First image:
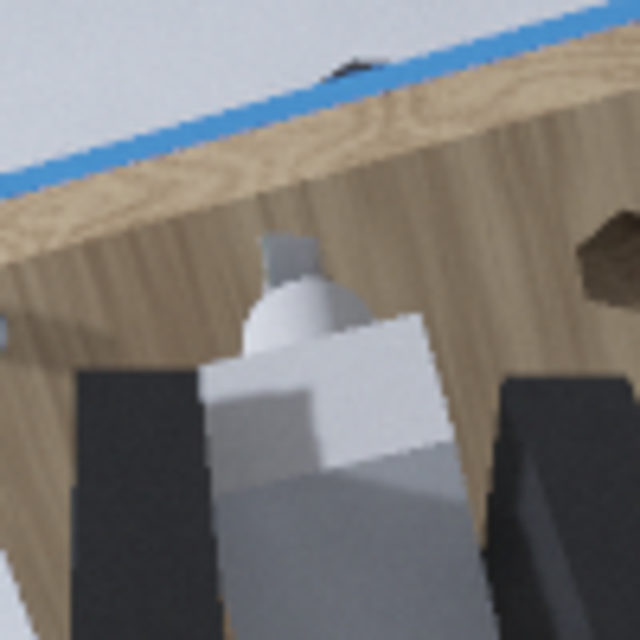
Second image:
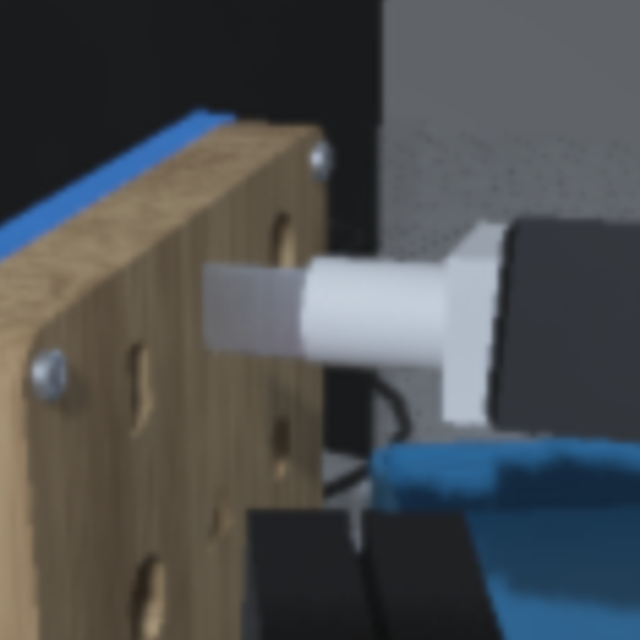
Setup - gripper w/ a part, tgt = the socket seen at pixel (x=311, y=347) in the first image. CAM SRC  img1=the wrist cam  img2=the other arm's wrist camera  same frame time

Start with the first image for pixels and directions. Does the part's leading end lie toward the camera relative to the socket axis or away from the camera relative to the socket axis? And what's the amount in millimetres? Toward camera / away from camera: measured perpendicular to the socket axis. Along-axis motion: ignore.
Toward, 11 mm
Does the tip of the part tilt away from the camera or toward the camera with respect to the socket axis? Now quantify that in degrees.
Away, 1°
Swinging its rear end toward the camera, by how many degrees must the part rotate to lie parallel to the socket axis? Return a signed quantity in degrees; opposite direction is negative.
-1
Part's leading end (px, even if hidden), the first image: x=300, y=282
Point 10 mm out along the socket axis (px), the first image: x=320, y=396
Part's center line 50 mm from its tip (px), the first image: x=352, y=579
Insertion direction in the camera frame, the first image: [-0.02, -0.50, 0.86]
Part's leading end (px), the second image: x=209, y=303
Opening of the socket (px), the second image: x=139, y=385
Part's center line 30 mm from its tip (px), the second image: x=451, y=319
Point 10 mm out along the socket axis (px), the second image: x=215, y=392
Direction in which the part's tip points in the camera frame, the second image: [-0.94, -0.12, 0.32]
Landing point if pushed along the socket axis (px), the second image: x=139, y=298
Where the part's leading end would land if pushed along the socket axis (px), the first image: x=292, y=240
